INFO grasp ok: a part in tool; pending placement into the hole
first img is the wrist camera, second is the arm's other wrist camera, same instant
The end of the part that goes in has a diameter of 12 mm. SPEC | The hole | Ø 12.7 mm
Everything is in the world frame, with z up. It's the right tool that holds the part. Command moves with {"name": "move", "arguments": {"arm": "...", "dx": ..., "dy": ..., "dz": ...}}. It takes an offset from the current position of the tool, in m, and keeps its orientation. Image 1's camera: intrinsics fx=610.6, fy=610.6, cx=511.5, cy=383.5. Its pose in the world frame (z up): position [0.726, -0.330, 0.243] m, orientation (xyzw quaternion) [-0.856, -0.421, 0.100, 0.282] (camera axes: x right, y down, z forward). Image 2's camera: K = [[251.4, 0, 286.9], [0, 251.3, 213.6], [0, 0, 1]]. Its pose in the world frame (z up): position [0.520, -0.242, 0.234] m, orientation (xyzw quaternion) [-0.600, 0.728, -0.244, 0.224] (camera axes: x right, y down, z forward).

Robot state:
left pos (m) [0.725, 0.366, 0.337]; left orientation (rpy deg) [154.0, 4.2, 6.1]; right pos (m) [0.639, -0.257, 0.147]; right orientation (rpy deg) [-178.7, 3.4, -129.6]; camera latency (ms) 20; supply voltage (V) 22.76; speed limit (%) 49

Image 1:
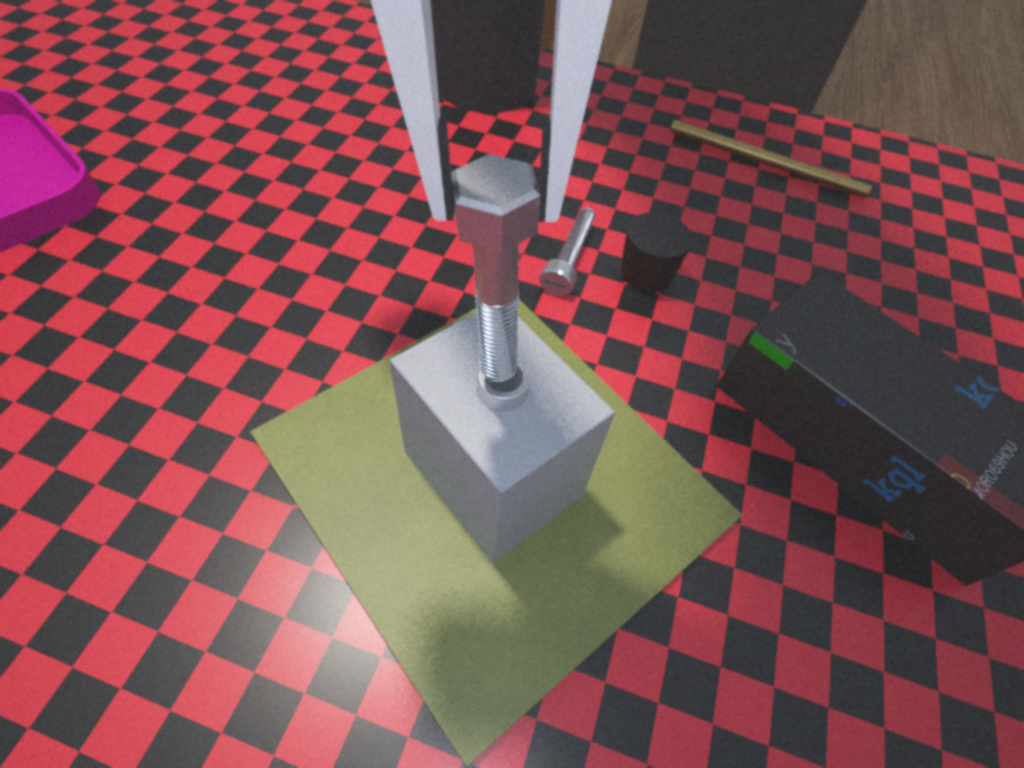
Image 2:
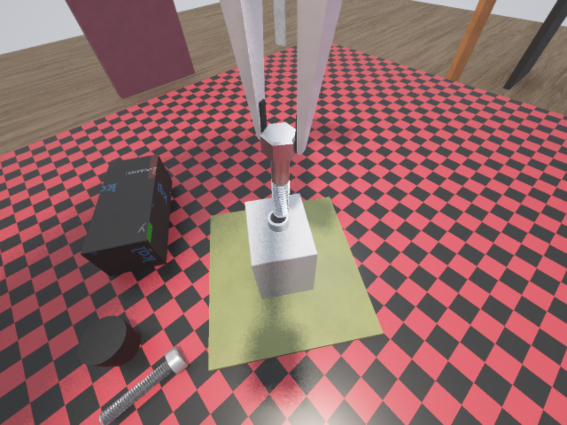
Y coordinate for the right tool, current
-0.257 m
